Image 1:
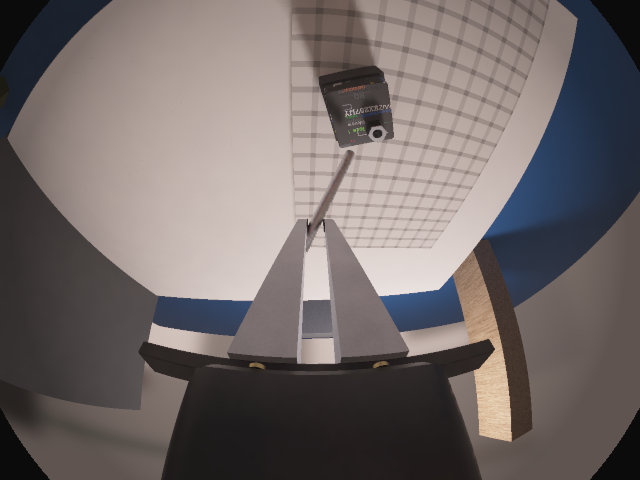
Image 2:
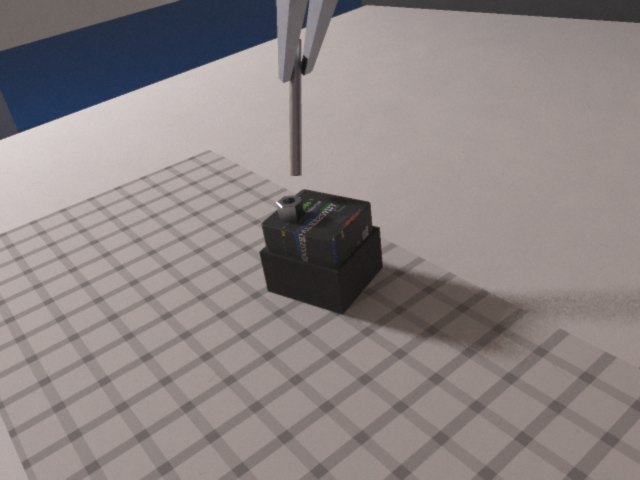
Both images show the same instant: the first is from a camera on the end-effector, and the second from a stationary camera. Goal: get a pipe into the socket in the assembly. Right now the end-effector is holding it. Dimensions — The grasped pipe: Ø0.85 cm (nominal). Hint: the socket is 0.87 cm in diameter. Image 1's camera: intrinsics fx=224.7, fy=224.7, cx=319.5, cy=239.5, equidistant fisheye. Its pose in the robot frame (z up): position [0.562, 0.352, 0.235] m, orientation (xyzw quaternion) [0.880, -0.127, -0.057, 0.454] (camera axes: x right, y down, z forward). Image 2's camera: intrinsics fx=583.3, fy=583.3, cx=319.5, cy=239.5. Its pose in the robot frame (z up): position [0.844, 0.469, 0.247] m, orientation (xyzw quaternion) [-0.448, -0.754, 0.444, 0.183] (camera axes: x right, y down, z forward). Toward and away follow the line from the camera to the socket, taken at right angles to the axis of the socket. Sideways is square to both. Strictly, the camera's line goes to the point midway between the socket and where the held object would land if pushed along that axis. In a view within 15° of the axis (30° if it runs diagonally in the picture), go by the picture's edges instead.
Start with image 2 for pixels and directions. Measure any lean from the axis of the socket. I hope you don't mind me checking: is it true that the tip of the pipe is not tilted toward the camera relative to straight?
No

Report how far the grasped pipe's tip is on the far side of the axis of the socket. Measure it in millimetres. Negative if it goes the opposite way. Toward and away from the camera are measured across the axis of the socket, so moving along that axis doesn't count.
28
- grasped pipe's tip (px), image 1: [350, 153]
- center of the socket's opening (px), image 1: [377, 133]
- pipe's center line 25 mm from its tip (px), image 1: [339, 175]
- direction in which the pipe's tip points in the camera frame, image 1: [0.42, -0.88, 0.22]
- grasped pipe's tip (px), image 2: [295, 175]
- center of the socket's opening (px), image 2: [289, 200]
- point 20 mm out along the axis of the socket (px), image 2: [284, 173]
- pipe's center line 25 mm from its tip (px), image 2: [295, 138]
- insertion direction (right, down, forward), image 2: [0.12, 0.83, 0.54]
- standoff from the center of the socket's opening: 4 mm
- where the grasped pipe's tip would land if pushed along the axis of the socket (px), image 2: [296, 180]
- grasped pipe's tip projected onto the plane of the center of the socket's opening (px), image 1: [350, 150]
